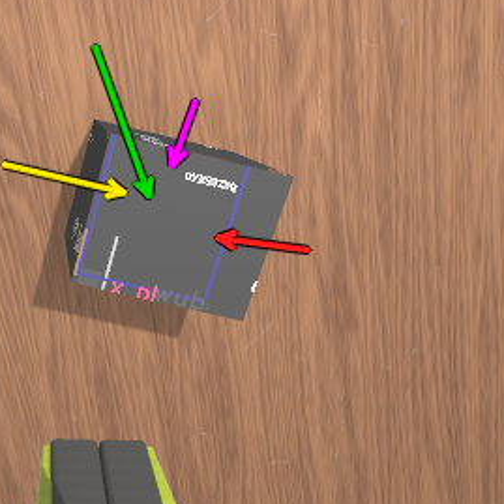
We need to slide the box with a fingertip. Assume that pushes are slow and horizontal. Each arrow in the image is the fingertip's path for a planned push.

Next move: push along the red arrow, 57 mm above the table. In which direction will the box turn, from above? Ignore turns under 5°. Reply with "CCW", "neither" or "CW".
neither
